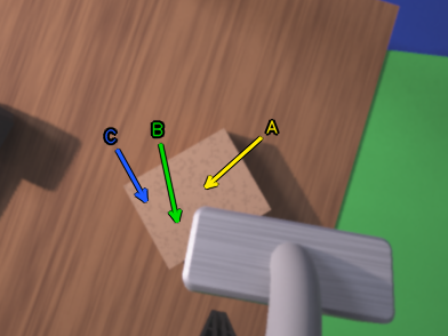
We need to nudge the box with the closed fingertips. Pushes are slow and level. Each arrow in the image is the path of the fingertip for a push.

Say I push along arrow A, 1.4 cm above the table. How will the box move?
It slides along with almost no turn.
